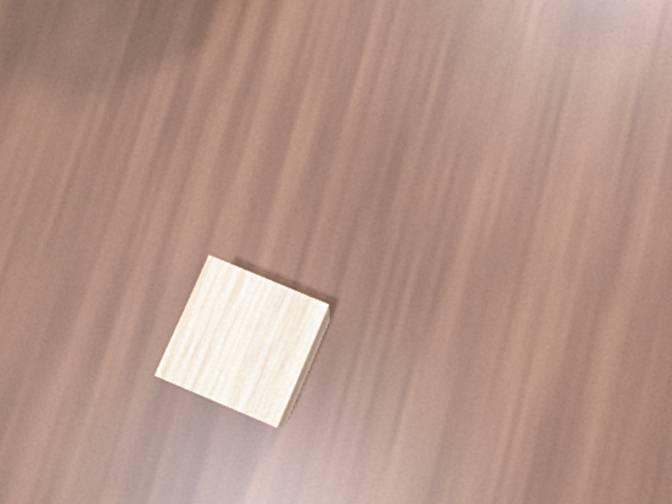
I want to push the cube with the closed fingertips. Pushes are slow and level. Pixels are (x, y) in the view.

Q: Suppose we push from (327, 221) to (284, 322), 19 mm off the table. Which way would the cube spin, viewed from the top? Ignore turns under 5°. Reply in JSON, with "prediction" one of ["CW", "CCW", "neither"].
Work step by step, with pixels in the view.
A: In the view, it goes mostly down.
The center of mass is at (249, 345).
The push's line passes right of the center of mass.
Pushing down, right of the center of mass, turns it clockwise.
Answer: {"prediction": "CW"}
